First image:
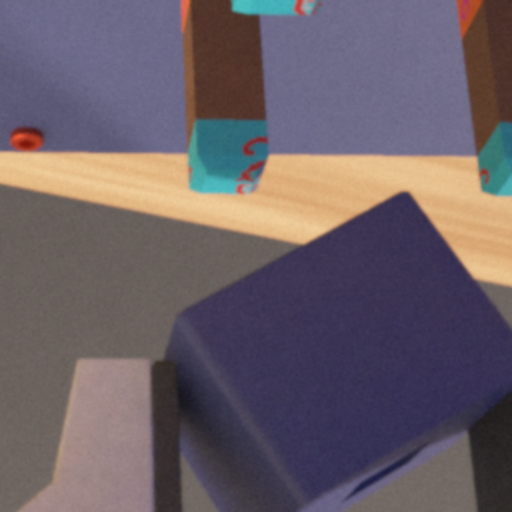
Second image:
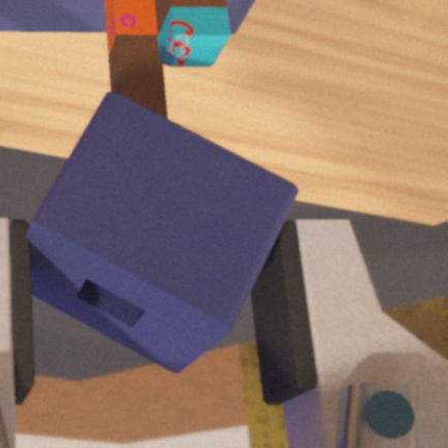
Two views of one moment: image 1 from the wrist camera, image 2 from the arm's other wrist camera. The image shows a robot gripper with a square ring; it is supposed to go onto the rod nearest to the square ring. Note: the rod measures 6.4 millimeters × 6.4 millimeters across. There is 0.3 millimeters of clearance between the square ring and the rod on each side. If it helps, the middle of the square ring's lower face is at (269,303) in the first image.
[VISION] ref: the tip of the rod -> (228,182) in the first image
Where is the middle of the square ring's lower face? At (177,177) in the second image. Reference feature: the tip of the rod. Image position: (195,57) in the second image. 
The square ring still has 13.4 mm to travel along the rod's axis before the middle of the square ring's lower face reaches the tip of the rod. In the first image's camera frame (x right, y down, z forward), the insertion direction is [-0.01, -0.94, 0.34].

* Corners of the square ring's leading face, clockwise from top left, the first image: (173,313), (410,184), (345,295), (147,405)
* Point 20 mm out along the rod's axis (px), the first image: (239,390)
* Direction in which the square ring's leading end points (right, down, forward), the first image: [-0.51, -0.82, 0.28]
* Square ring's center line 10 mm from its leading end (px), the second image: (138,249)
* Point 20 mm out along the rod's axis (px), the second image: (212,221)
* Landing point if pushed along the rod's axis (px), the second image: (167,72)
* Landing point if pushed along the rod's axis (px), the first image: (260,163)

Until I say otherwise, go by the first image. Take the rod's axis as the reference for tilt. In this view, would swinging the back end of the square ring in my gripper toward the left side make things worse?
No

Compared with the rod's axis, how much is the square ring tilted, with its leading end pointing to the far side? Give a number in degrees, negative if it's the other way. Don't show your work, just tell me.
-6

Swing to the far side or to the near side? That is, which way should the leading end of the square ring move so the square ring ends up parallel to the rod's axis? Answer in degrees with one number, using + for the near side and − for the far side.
-6

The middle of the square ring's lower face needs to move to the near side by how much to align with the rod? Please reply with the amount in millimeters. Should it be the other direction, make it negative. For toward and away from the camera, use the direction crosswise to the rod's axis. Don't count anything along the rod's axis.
-3.1

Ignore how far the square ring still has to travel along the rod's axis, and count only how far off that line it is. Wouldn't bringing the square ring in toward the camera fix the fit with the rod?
No

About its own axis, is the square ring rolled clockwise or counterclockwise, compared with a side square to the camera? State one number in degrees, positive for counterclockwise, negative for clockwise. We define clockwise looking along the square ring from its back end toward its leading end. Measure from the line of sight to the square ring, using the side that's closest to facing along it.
-21

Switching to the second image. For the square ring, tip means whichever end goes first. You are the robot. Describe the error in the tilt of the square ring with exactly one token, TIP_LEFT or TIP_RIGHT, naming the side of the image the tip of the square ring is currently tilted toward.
TIP_RIGHT

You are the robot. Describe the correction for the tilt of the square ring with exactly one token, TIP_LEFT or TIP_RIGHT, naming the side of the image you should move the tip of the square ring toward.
TIP_LEFT

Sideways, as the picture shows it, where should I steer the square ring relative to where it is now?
Further right

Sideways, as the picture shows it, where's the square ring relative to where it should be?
Too far left
